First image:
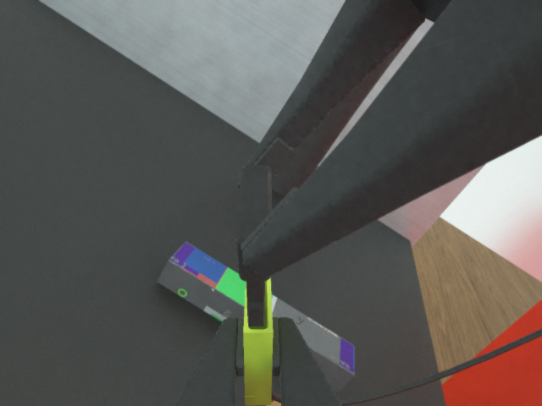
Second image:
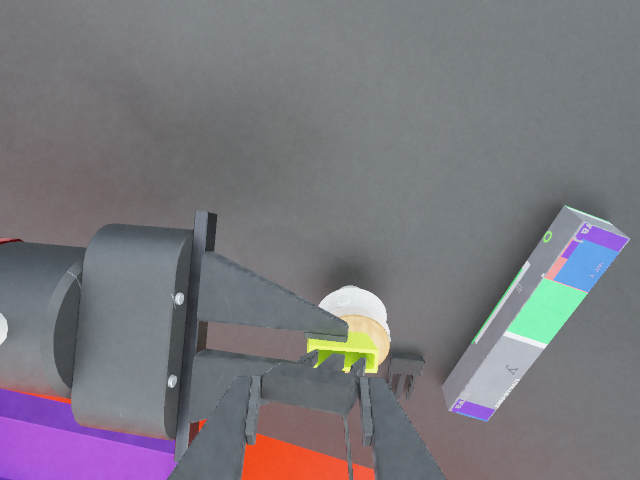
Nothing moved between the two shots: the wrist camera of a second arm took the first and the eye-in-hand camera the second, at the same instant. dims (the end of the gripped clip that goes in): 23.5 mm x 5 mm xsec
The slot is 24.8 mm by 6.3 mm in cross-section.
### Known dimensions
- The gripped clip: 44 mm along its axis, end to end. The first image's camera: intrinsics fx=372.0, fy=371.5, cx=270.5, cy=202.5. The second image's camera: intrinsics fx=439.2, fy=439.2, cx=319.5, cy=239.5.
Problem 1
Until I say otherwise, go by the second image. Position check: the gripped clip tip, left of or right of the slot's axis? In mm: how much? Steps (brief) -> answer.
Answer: Tip at [338, 360], slot at [343, 359]
Gap along the axis ≈ 4.1 mm
Pushed straight in, it lands at [338, 357]
Its miss has a component of 4.4 px left
Scale that way ≈ 2.55 px/mm
Offset = 4.4 / 2.55 = 1.7 mm
=> left, 1.7 mm

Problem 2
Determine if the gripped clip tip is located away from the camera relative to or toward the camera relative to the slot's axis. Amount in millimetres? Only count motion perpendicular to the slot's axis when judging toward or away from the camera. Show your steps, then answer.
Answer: The second image: tip at [338, 360], slot at [343, 359]
The first image: tip at [256, 296], slot at [258, 301]
Let g be the gap along the axis, d the offset away from the second image's camera, and s the offset to the right in the second image
s ≈ -1.7 mm
In the second image it looks -0.2 mm out along the axis: 0.26 g + 0.96 d + 0.02 s = -0.2
In the first image it looks 1.7 mm out along the axis: 0.74 g + 0.25 d + 0.62 s = 1.7
Solving: g = 4.2 mm, d = -1.3 mm
=> toward, 1.3 mm

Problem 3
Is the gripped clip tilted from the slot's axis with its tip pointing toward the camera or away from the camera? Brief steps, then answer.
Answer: Tip at [338, 360]
30 mm back along its center line: [317, 381]
If it were straight, that would be at [346, 385]
The difference has a component of 11.4 px toward the camera
At about 3.17 px/mm, that's 11.4 / 3.17 = 3.6 mm
Its rear end leans asin(3.6 / 30) = 7° that way, so its tip points away from the camera
=> away

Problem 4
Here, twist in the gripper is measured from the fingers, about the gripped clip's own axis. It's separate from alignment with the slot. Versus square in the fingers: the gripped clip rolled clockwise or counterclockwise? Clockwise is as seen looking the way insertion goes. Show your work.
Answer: Across its tip, its midline runs from [312, 355] to [366, 364]
Square in the fingers, that would run from [312, 357] to [366, 362]
So it's rolled about 5° clockwise
=> clockwise

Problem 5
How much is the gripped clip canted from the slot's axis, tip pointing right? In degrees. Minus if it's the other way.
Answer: 16

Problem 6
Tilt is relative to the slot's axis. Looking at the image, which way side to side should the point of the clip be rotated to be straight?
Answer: Left
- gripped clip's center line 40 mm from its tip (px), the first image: [255, 211]
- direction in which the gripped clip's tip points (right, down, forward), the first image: [-0.02, 0.71, 0.71]
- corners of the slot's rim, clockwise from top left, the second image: [312, 348], [375, 353], [373, 369], [311, 364]
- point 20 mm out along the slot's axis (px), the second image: [348, 374]
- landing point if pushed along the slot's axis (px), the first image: [256, 305]

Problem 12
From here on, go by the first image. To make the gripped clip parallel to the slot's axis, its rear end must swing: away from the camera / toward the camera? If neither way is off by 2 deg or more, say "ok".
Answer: away
